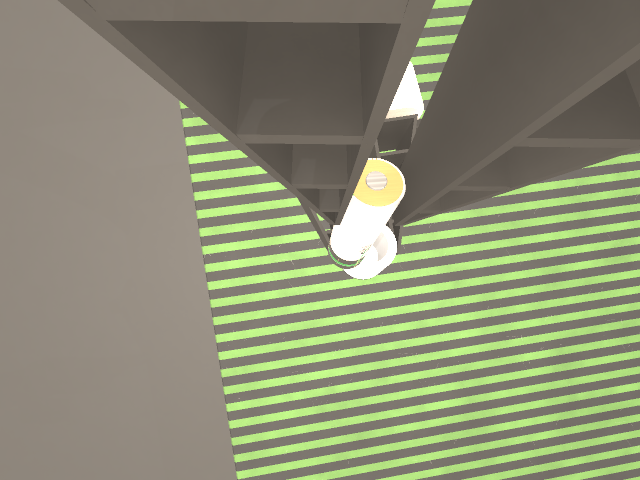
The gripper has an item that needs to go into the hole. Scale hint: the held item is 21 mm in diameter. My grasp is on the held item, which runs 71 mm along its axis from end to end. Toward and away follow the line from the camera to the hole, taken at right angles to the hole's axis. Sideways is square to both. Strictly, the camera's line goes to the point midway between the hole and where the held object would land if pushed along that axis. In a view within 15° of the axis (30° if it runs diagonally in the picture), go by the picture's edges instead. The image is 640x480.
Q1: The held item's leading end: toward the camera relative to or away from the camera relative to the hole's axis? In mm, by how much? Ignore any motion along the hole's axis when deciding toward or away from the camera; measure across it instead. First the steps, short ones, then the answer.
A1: Tip at (345, 251), hole at (369, 244)
Gap along the axis ≈ 5.5 mm
Pushed straight in, it lands at (344, 254)
Its miss has a component of 20.4 px toward the camera
Scale that way ≈ 1.59 px/mm
Offset = 20.4 / 1.59 = 12.8 mm
So: 12.8 mm toward
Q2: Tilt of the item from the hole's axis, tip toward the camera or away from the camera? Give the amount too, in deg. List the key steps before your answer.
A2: Tip at (345, 251)
50 mm back along its center line: (363, 210)
If it were straight, that would be at (359, 219)
The difference has a component of 10.8 px away from the camera
At about 2.27 px/mm, that's 10.8 / 2.27 = 4.8 mm
Its rear end leans asin(4.8 / 50) = 6° that way, so its tip points toward the camera
So: 6° toward
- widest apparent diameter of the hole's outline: 37 px
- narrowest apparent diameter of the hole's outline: 34 px
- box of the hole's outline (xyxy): [351, 227, 388, 262]
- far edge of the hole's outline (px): (378, 229)
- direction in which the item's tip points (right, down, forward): [-0.04, 0.37, 0.93]
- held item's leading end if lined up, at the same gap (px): (371, 242)
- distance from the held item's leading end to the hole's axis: 16.4 mm
